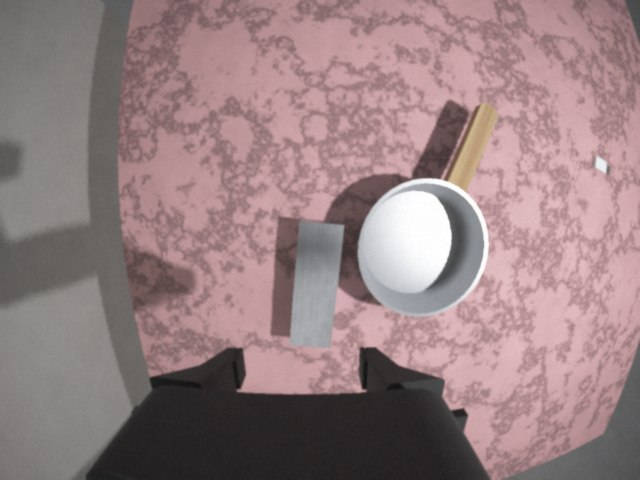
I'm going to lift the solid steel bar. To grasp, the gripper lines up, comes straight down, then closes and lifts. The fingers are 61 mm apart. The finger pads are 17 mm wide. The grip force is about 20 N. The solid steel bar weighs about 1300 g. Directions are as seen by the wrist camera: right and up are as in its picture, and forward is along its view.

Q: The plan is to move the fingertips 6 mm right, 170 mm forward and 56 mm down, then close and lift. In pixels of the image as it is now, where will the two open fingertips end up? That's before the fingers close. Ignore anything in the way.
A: (288, 350) and (344, 349)

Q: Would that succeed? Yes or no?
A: No
